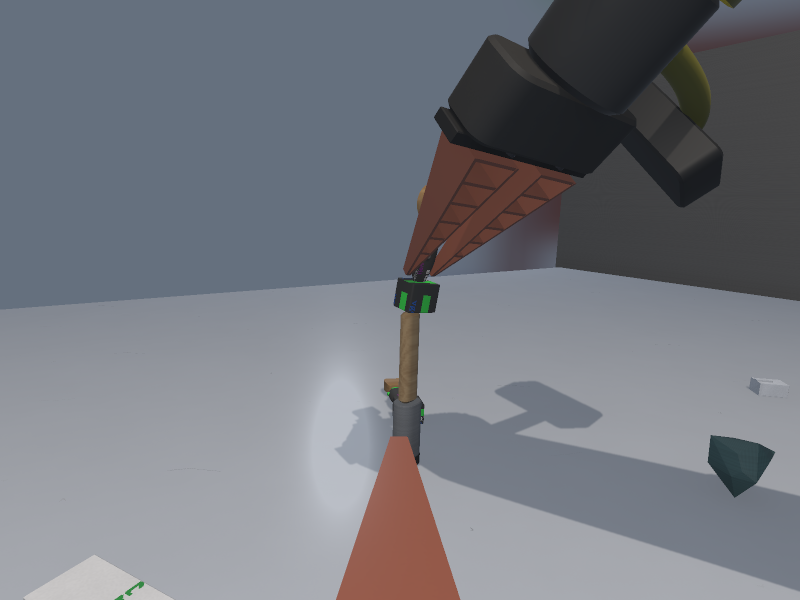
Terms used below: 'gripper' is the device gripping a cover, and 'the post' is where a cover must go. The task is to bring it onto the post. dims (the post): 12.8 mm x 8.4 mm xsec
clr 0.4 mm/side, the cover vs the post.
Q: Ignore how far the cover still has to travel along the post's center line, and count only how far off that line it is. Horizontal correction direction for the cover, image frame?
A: left
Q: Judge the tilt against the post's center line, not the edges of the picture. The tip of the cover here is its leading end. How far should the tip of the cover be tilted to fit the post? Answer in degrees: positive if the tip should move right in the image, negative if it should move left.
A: +8°
